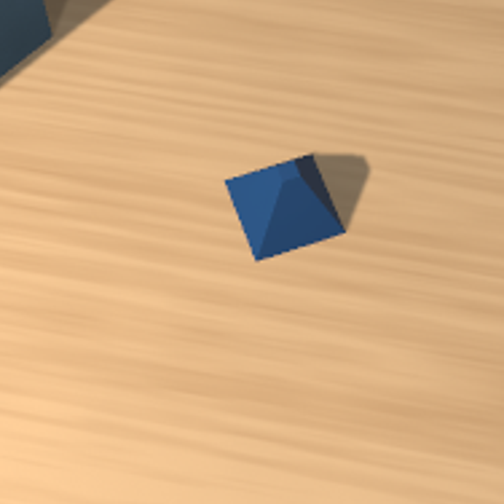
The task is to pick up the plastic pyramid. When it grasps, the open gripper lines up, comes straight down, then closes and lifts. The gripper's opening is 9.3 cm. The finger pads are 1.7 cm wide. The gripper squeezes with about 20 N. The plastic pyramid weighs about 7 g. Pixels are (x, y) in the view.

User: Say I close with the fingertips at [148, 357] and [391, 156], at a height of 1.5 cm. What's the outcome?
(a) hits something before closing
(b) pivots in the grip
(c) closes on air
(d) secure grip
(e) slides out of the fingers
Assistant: e
